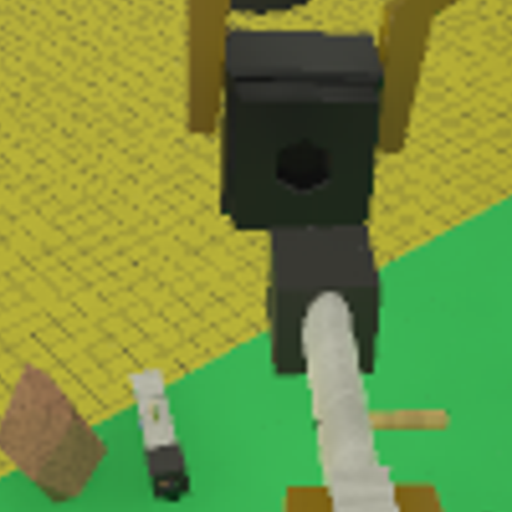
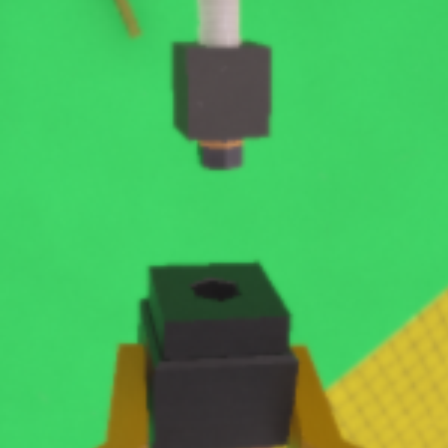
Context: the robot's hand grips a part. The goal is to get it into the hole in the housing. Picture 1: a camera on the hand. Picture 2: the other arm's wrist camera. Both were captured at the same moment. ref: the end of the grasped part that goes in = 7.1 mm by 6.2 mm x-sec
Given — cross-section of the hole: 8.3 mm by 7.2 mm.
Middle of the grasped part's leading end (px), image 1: (312, 246)
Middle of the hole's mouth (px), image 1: (303, 167)
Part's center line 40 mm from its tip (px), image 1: (347, 456)
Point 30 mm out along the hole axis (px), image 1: (319, 278)
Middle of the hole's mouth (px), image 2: (216, 289)
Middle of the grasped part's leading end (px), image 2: (220, 165)
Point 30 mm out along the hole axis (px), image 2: (224, 101)
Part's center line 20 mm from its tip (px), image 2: (218, 32)
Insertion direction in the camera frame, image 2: [0.00, 0.90, 0.44]
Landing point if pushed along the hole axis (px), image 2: (214, 285)
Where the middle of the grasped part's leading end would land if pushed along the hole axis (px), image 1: (302, 176)
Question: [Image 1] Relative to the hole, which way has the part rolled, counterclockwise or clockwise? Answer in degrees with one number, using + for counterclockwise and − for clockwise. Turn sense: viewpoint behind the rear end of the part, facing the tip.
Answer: 2
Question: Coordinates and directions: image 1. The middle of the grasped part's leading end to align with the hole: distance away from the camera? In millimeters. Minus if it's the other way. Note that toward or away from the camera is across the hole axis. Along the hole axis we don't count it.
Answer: -1
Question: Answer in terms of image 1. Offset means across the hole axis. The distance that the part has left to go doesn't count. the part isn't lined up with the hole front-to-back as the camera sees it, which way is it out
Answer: back, away from the camera
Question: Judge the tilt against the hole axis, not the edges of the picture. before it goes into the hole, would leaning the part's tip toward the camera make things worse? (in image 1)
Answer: yes
